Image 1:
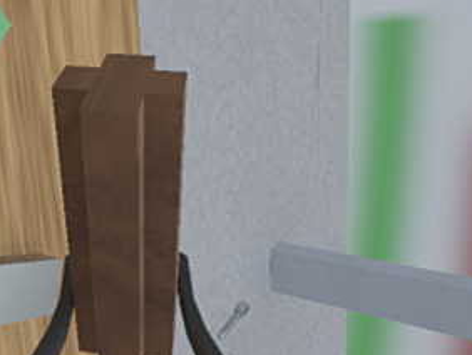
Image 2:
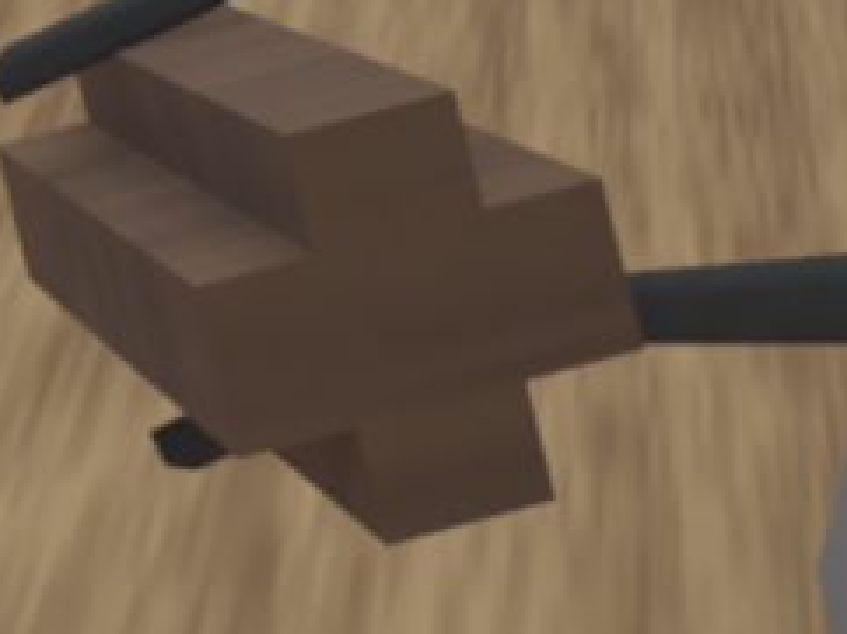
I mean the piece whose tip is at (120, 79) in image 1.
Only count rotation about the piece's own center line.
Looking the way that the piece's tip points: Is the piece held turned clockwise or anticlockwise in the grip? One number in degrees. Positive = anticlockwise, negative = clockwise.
10
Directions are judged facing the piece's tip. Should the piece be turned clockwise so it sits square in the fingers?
No
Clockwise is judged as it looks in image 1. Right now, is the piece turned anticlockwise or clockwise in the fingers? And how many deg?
10° clockwise
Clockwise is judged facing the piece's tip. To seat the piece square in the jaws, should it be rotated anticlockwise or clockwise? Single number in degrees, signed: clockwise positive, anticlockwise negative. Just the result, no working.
-10
